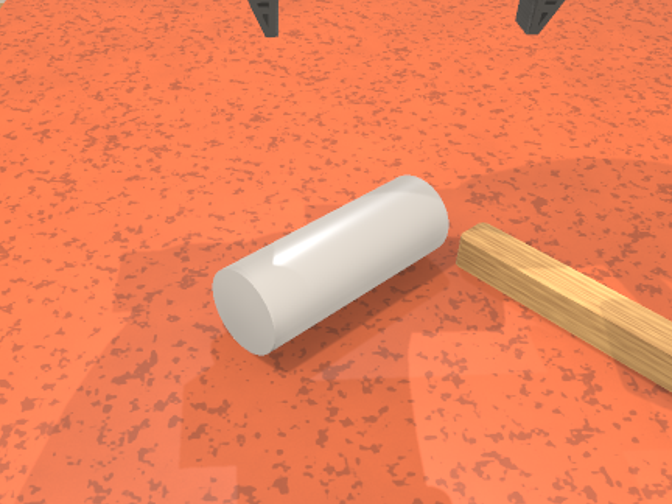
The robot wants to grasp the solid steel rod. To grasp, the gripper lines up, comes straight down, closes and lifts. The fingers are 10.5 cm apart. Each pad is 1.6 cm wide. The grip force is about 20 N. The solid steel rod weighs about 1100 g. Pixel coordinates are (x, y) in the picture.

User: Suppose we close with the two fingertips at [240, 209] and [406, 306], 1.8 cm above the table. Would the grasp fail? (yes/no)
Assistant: no
